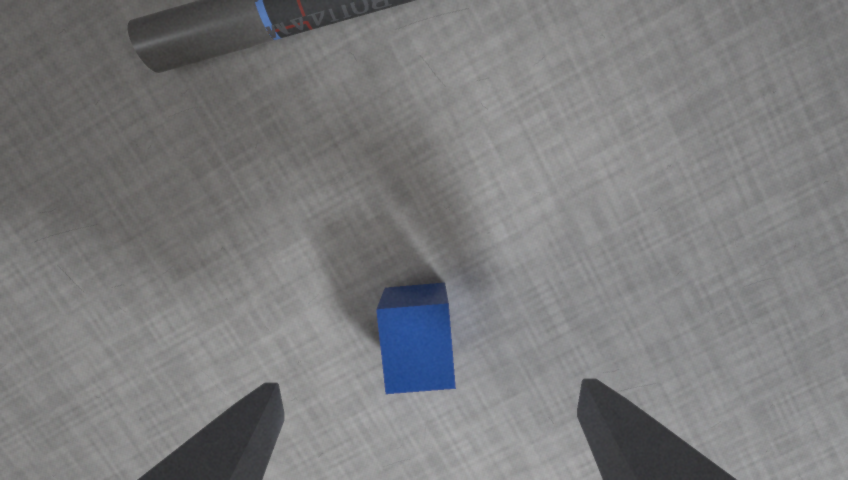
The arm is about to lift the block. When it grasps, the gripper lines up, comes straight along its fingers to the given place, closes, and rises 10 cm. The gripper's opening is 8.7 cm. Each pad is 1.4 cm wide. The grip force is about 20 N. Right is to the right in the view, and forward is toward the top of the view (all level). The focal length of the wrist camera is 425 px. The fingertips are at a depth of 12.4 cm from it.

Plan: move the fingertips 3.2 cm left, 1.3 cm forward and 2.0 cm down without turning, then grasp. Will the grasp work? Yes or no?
Yes

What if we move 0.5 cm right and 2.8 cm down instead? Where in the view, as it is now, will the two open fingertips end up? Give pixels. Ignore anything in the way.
(323, 358) and (565, 355)

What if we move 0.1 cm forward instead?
(281, 396) and (579, 392)

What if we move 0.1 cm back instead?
(282, 403) and (578, 400)

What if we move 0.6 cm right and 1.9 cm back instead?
(304, 458) and (595, 455)
